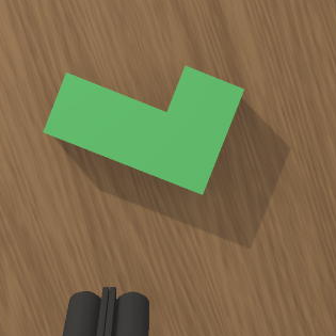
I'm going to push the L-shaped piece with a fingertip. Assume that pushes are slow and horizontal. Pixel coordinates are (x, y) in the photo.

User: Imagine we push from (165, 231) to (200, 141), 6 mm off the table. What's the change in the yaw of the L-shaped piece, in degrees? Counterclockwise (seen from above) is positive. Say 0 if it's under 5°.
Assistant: 31
